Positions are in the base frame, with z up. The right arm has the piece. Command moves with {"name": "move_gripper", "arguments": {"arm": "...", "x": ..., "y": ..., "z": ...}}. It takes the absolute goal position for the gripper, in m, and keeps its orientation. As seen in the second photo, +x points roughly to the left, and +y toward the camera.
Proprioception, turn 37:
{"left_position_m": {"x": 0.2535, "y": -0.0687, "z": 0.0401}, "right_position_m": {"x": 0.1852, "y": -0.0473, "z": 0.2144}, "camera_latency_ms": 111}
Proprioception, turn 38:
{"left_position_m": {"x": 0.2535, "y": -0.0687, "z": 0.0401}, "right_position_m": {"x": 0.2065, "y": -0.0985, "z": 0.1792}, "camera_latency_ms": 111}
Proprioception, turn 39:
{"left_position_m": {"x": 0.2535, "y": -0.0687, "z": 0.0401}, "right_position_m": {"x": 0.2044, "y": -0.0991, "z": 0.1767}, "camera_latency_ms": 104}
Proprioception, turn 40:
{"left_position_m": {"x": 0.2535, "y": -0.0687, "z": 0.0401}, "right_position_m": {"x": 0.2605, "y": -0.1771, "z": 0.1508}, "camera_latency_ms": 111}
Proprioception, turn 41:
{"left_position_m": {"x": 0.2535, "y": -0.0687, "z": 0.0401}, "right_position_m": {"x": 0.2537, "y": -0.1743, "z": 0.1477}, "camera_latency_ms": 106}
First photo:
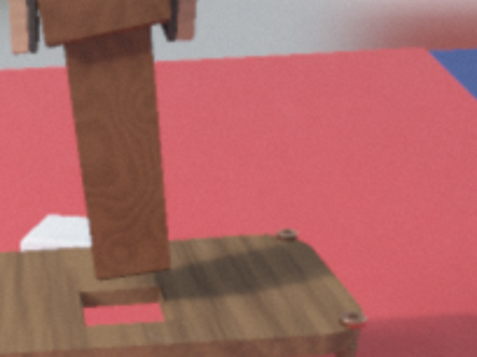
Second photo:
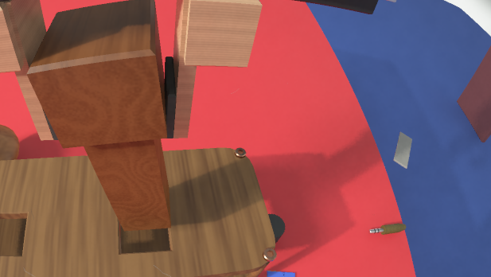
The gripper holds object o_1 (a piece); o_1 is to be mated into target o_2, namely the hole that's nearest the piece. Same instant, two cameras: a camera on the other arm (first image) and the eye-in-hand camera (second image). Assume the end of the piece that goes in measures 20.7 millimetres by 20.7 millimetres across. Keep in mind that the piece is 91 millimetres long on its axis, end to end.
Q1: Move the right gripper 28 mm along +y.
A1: {"name": "move_gripper", "arguments": {"arm": "right", "x": 0.2537, "y": -0.1463, "z": 0.1477}}

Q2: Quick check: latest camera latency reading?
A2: 106 ms

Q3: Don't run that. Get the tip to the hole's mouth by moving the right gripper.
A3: {"name": "move_gripper", "arguments": {"arm": "right", "x": 0.2560, "y": -0.1705, "z": 0.1367}}

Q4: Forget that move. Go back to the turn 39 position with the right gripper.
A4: {"name": "move_gripper", "arguments": {"arm": "right", "x": 0.2044, "y": -0.0991, "z": 0.1767}}
